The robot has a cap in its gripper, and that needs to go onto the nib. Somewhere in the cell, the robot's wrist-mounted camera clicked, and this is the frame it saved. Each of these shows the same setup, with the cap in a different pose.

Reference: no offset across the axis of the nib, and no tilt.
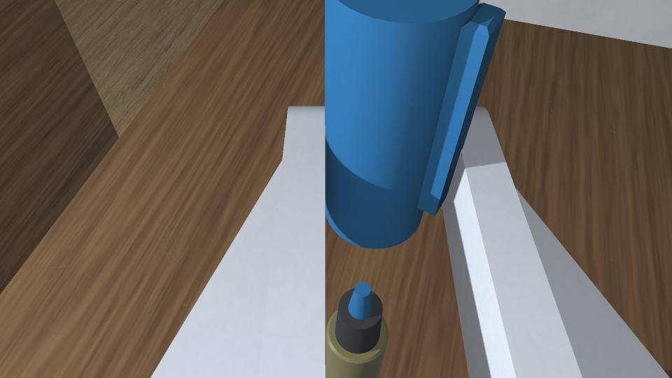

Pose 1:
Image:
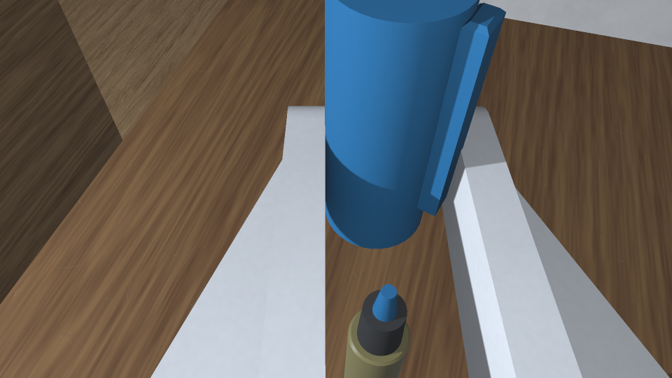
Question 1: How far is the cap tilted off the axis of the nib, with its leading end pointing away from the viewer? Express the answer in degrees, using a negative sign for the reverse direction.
0

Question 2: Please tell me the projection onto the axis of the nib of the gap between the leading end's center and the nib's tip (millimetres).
26 mm

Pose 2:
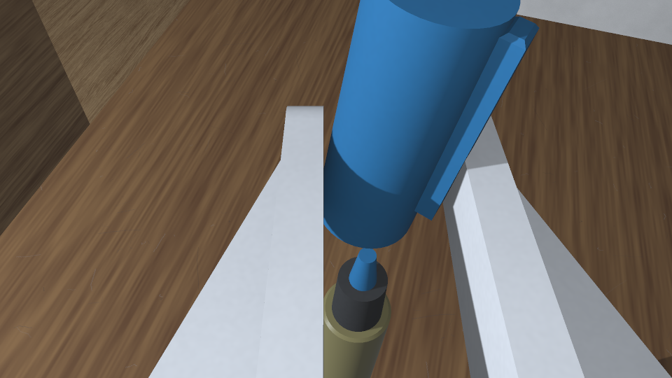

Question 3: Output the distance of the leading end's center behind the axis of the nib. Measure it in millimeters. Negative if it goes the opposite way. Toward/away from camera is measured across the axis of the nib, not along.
0

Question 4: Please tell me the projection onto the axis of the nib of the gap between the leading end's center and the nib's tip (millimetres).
12 mm

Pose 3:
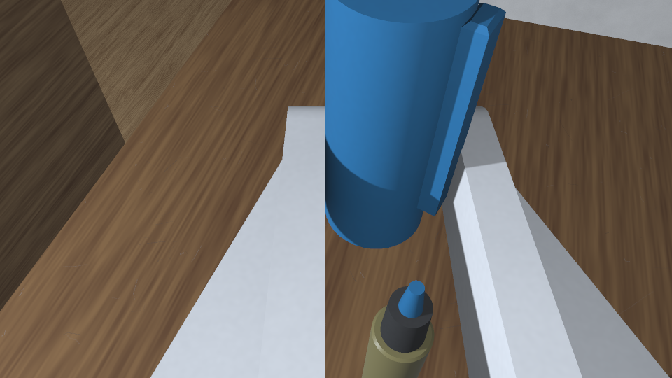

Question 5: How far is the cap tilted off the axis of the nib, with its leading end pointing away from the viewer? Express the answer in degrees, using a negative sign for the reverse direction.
0

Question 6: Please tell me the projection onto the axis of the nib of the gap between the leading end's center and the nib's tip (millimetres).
25 mm
